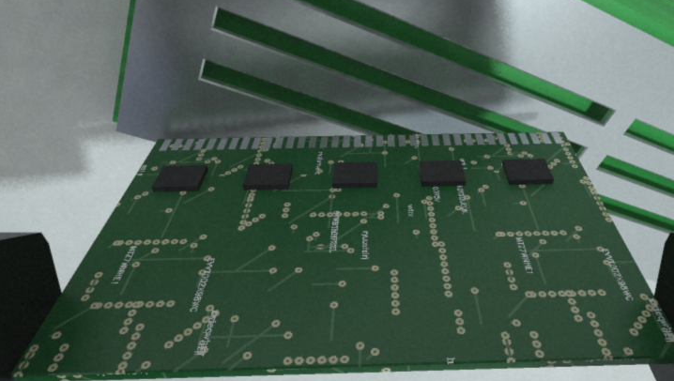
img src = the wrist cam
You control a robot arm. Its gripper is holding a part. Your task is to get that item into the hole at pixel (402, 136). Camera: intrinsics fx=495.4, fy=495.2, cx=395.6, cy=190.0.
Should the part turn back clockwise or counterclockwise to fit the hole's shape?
clockwise
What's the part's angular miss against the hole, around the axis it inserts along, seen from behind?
25 degrees counterclockwise
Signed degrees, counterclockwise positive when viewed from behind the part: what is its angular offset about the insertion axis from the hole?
+25
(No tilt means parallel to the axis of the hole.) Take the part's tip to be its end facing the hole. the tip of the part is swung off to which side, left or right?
right
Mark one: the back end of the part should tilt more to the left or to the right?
right
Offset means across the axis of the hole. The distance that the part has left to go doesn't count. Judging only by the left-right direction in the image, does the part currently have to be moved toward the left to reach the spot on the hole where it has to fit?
No
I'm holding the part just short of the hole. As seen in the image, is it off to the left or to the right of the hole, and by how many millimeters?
To the left, 7.4 mm
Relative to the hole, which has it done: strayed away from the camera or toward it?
toward
